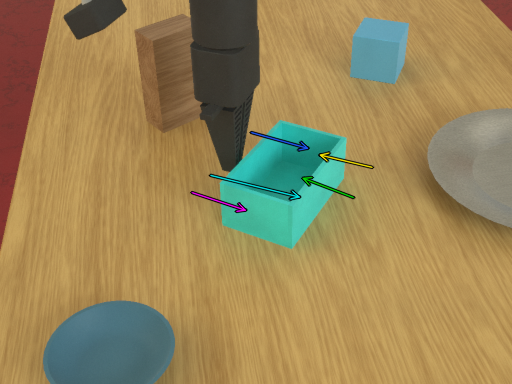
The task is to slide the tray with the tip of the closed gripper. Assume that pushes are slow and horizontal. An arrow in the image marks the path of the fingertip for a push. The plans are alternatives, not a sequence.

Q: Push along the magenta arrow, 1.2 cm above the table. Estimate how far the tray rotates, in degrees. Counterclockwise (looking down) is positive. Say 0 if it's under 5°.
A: 18

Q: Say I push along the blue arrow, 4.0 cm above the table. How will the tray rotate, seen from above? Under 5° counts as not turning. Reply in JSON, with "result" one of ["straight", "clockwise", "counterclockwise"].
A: {"result": "clockwise"}
